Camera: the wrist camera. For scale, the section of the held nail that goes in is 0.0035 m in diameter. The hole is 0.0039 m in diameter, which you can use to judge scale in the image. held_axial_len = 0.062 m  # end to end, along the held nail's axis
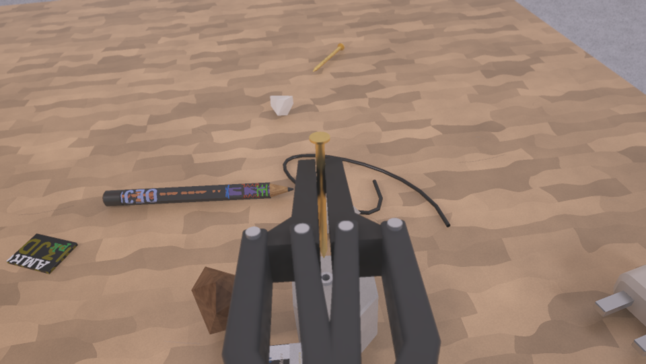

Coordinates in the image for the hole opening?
[325, 277]

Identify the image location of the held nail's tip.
[323, 257]

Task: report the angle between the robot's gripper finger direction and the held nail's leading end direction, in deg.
88.2°

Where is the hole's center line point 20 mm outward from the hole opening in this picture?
[323, 247]

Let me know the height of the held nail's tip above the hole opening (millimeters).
10.6 mm

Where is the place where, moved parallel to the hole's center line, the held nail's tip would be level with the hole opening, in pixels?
[325, 273]

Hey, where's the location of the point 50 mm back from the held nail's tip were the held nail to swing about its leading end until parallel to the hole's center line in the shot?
[316, 169]

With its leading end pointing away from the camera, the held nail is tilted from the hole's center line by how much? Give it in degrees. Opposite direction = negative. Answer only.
-3.0

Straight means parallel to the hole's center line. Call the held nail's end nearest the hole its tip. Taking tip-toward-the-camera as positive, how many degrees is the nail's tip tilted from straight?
3.0 degrees

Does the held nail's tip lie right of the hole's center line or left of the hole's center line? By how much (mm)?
left, 0.2 mm

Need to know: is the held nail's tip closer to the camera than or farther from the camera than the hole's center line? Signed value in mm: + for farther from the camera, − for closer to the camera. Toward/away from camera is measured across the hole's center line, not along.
2.5

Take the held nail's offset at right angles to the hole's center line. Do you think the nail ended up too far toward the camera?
No
